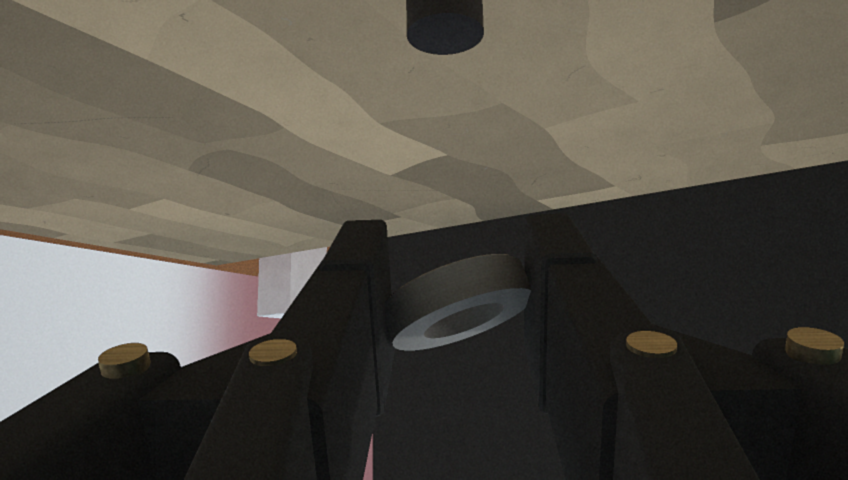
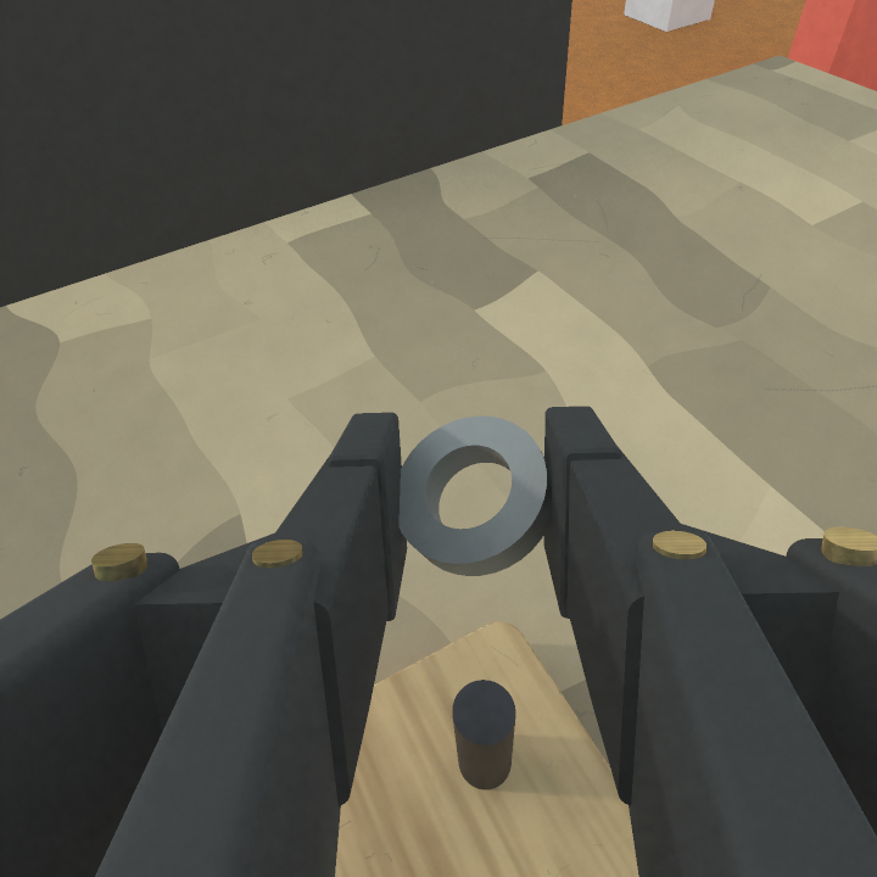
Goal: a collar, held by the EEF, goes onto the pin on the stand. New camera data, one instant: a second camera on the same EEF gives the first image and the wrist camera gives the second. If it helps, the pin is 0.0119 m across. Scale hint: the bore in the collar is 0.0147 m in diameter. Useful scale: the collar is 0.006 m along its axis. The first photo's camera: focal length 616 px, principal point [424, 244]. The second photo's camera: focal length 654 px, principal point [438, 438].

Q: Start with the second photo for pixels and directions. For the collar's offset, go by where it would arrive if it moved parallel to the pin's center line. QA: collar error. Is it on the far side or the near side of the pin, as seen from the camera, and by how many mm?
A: Far side, 22 mm
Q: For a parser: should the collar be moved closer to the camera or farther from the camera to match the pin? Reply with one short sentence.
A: It should be moved closer to the camera.
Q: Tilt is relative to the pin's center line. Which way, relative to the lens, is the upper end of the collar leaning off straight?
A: Toward the lens
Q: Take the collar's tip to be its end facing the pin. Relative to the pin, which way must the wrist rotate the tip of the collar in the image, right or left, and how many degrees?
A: Left, 18 degrees
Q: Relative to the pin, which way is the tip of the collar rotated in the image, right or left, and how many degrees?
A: Right, 18 degrees
